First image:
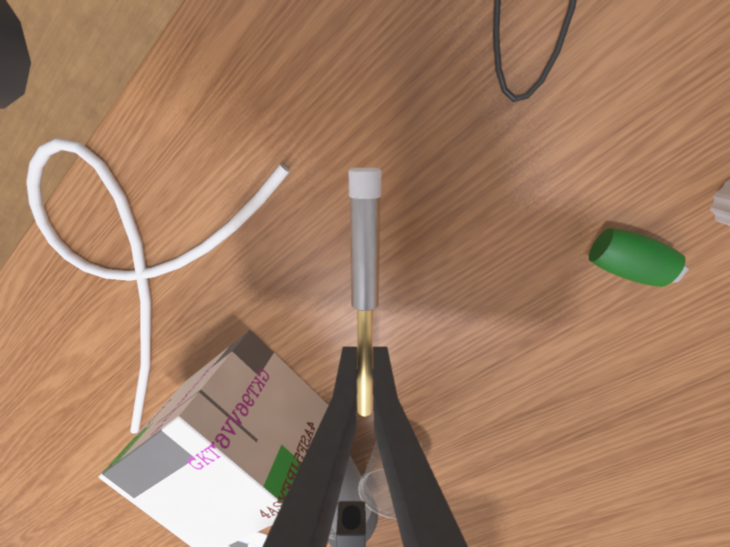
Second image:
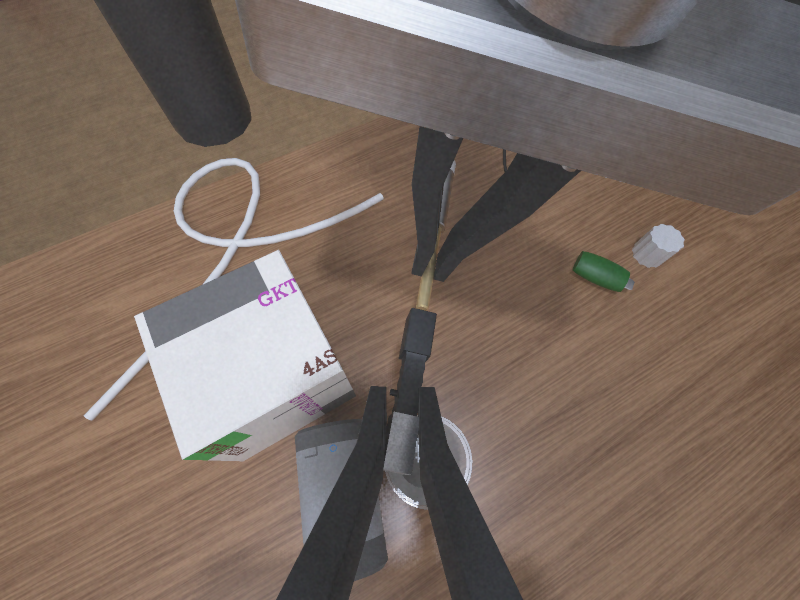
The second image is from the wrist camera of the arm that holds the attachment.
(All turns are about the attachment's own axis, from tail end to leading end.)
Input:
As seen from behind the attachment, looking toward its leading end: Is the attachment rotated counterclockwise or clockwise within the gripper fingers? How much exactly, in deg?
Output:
Clockwise, 10°
